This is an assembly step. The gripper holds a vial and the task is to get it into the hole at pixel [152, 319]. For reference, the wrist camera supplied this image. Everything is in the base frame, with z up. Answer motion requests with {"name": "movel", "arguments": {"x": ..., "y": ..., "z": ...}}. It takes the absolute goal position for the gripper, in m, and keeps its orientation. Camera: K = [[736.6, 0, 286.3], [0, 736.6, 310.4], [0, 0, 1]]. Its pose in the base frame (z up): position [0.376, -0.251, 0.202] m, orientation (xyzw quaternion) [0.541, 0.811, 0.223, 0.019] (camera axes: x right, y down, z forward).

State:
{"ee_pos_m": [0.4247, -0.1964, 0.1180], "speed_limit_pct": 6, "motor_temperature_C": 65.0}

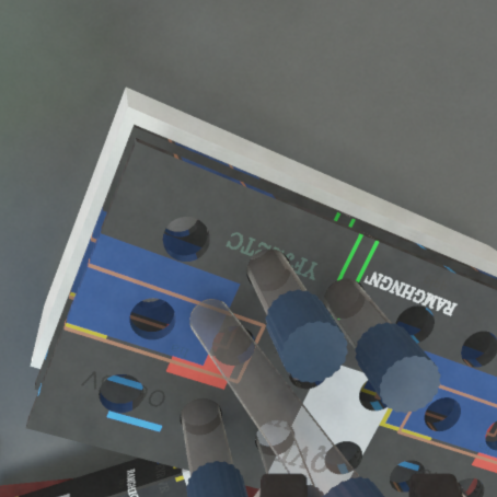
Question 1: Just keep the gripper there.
{"name": "movel", "arguments": {"x": 0.4247, "y": -0.1964, "z": 0.1180}}

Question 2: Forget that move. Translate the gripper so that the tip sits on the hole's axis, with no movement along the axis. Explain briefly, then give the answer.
Now at [0.4247, -0.1964, 0.1180]
Move by [0.0049, -0.0095, 0.0000]
x: 0.4247 + 0.0049 = 0.4296
y: -0.1964 - 0.0095 = -0.2059
z: 0.1180 + 0.0000 = 0.1180
Final answer: {"name": "movel", "arguments": {"x": 0.4296, "y": -0.2059, "z": 0.1180}}
